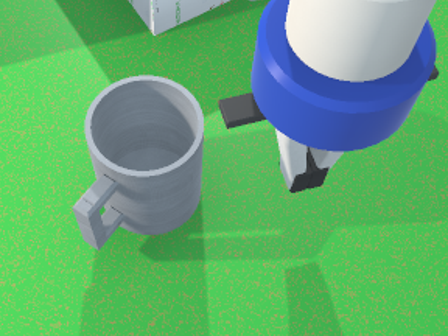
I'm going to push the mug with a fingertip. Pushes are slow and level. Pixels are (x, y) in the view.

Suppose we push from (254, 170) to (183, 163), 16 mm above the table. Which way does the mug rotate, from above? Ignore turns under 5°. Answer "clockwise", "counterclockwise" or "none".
counterclockwise
